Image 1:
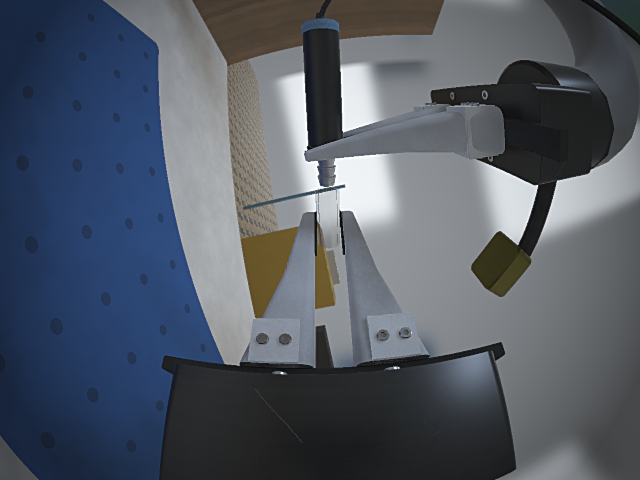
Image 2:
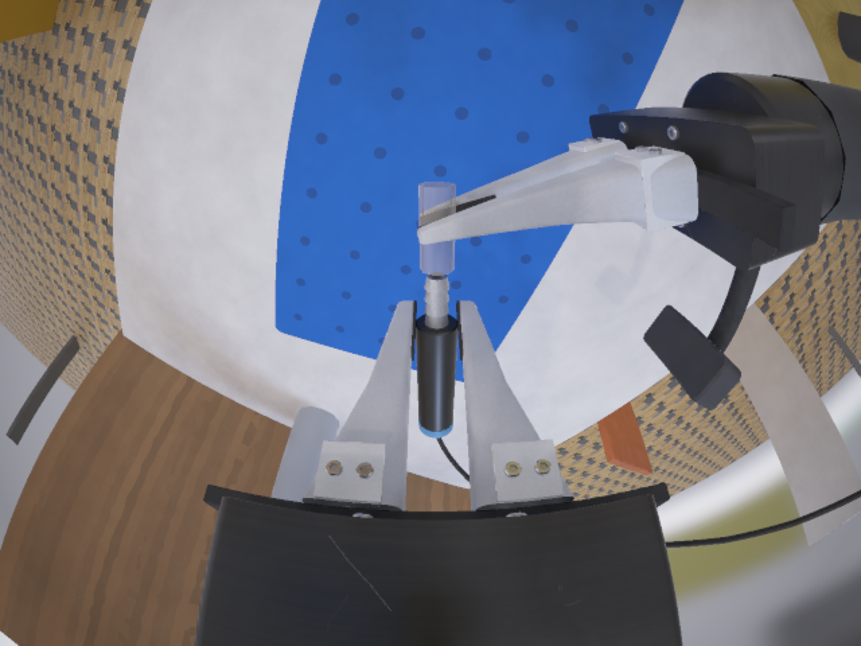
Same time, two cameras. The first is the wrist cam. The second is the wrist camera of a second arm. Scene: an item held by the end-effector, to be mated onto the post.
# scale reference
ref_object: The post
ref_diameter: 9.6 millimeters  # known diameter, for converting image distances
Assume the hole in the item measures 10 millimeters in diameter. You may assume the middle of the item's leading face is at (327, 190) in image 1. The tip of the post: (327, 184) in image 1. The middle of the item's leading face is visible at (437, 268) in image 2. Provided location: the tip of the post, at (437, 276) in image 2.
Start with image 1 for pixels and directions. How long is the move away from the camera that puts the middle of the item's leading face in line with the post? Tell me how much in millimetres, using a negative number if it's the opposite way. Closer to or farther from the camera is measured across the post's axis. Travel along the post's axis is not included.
0
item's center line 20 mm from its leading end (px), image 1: (328, 225)
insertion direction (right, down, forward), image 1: [-0.04, -0.89, -0.46]
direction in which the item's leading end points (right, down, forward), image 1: [-0.04, -0.89, -0.46]
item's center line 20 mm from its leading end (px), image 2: (437, 215)
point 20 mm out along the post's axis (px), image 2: (437, 223)
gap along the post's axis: 3 mm
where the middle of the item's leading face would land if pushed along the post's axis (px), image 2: (437, 276)
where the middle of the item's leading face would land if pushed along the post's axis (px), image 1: (327, 184)
